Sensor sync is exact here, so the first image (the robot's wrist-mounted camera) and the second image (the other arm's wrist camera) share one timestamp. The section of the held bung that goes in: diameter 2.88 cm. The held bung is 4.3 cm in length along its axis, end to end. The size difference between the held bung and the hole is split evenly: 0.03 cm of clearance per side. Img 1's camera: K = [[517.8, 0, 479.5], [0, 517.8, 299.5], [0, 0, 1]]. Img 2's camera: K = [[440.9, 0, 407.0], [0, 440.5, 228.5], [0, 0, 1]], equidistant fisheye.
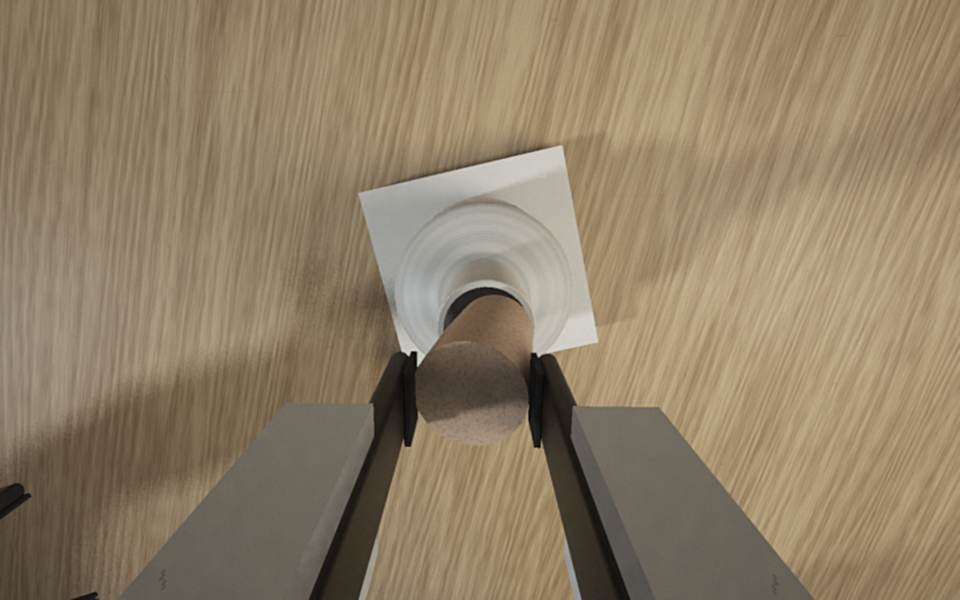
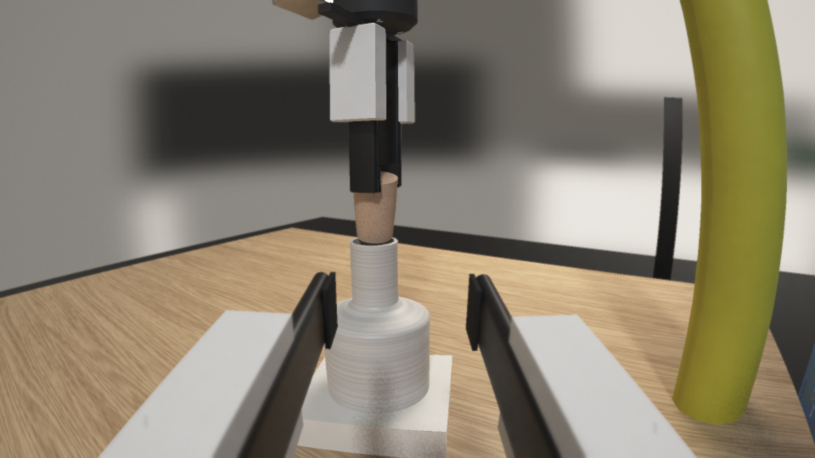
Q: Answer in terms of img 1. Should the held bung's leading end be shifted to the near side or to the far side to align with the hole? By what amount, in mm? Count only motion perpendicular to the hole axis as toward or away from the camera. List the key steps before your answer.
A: Img 1: leading end at [495, 330], hole at [486, 328]
Img 2: leading end at [374, 235], hole at [373, 240]
Let g be the gap along the axis, d the offset away from img 1's camera, and s the offset to the right in img 1
s ≈ 3.1 mm
In img 1 it looks 0.7 mm out along the axis: 0.28 g + 0.96 d - 0.03 s = 0.7
In img 2 it looks 3.6 mm out along the axis: 0.98 g - 0.07 d + 0.21 s = 3.6
Solving: g = 3.0 mm, d = -0.1 mm
Answer: 0.1 mm to the far side
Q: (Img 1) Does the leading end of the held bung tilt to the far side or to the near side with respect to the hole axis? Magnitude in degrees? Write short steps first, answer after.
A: Leading end at [495, 330]
30 mm back along its center line: [479, 371]
If it were straight, that would be at [499, 360]
The difference has a component of 9.7 px to the far side
At about 3.36 px/mm, that's 9.7 / 3.36 = 2.9 mm
Its back end leans asin(2.9 / 30) = 6° that way, so its leading end points to the near side
Answer: 6 deg to the near side
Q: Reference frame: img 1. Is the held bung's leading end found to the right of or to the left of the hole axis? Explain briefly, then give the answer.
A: Leading end at [495, 330], hole at [486, 328]
Gap along the axis ≈ 3.0 mm
Pushed straight in, it lands at [495, 327]
Its miss has a component of 9.2 px right
Scale that way ≈ 2.93 px/mm
Offset = 9.2 / 2.93 = 3.1 mm
Answer: Right
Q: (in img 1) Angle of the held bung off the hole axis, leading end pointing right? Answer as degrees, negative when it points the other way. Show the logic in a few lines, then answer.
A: Leading end at [495, 330]
30 mm back along its center line: [479, 371]
If it were straight, that would be at [499, 360]
The difference has a component of 21.6 px left
At about 3.56 px/mm, that's 21.6 / 3.56 = 6.1 mm
Its back end leans asin(6.1 / 30) = 12° that way, so its leading end points right
Answer: 12
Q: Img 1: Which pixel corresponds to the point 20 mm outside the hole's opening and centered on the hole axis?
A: [487, 347]
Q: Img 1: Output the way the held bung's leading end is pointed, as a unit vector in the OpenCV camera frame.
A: [0.19, -0.33, 0.92]
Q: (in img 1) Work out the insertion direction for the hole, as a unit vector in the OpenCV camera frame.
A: [-0.01, -0.23, 0.97]
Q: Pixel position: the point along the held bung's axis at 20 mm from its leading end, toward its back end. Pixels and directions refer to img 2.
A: [375, 209]
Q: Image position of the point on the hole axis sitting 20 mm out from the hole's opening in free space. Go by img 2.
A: [372, 212]
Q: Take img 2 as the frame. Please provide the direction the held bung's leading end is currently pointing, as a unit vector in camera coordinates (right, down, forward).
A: [-0.04, 0.91, 0.41]
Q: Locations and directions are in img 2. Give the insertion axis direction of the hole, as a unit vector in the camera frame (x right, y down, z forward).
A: [0.01, 0.98, 0.20]
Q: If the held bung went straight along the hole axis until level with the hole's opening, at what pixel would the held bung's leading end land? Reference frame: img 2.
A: [374, 239]
